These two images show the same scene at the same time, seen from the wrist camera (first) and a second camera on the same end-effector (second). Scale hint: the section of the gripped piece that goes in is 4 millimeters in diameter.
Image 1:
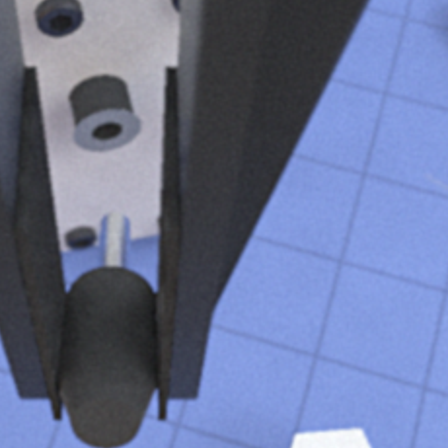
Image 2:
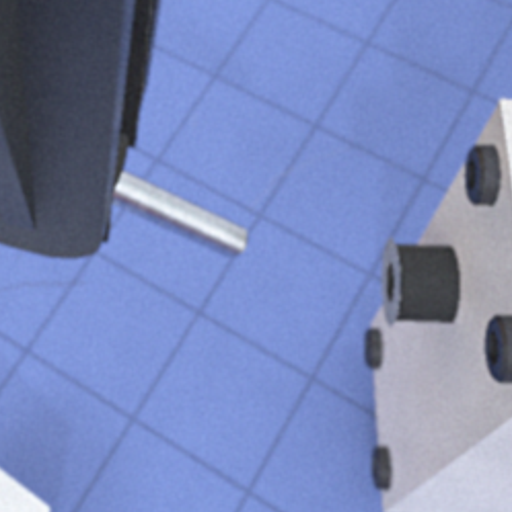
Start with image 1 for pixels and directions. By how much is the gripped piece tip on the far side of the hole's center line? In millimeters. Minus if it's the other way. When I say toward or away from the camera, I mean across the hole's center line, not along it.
-4.6
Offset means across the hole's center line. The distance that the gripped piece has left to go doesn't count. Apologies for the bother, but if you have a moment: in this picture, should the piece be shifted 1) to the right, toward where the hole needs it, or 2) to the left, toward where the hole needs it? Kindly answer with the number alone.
1
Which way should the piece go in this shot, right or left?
It should go right.
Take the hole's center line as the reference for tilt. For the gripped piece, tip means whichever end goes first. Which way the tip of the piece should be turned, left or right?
It should be turned to the left.
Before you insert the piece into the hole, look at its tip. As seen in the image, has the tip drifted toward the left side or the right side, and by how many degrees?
The right side, 8 degrees
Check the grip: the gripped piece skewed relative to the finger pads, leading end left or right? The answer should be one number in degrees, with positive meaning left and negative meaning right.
-1
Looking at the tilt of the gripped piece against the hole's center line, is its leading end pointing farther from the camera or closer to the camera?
farther
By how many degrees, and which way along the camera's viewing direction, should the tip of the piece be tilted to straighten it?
31° toward the camera
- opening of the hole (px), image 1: [107, 131]
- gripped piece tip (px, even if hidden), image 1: [115, 222]
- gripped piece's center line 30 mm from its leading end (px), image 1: [108, 370]
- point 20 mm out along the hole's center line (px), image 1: [135, 253]
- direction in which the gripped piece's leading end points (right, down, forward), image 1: [0.01, -0.62, 0.79]
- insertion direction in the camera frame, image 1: [-0.21, -0.91, 0.37]
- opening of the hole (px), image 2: [390, 282]
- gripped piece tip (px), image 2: [240, 244]
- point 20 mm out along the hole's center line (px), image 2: [213, 275]
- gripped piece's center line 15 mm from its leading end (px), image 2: [126, 190]
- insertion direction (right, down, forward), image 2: [0.99, 0.02, -0.10]
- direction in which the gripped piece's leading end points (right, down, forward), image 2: [0.87, 0.42, 0.26]
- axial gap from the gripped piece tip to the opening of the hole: 17.1 mm
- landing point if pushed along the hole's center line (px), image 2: [396, 249]
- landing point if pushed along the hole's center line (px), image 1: [91, 115]
